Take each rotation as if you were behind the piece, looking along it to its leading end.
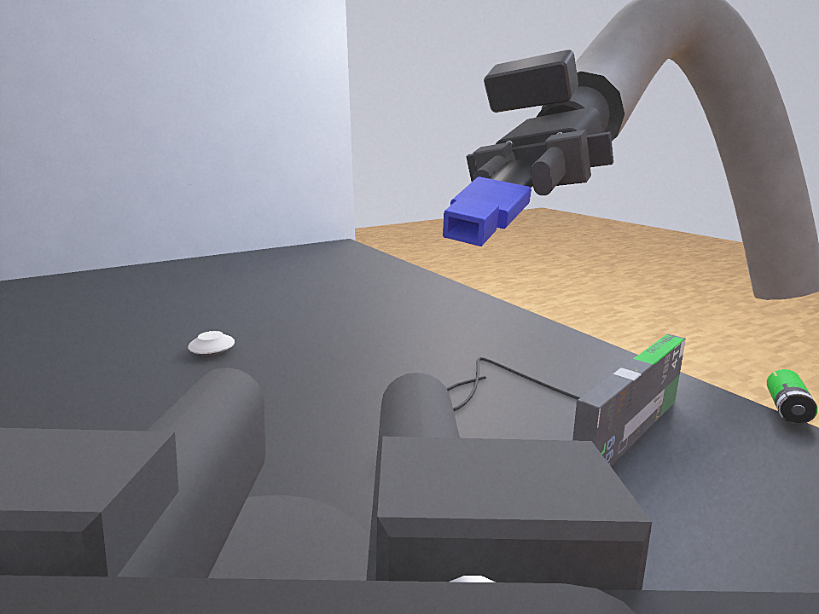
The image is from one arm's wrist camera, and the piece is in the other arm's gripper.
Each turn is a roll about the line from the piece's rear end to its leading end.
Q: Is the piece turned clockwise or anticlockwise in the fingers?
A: Anticlockwise
